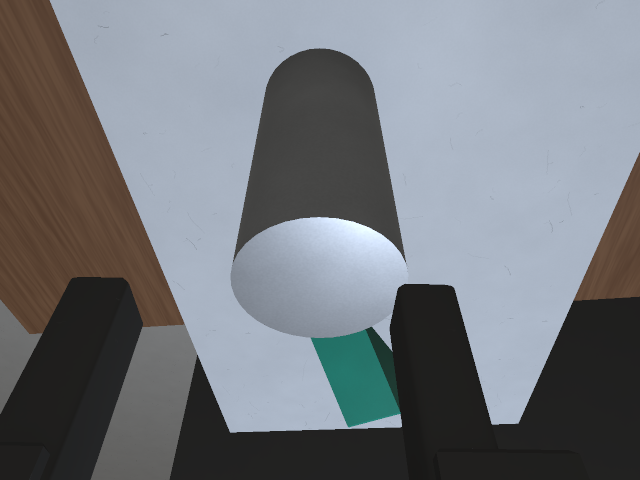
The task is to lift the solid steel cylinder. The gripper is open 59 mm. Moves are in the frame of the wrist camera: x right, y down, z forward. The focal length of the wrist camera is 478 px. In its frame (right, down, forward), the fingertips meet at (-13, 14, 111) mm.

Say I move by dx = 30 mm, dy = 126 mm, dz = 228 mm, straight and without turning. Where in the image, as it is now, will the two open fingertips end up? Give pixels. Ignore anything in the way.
(303, 436) and (386, 437)

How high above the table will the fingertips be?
57 mm

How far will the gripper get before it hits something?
All the way
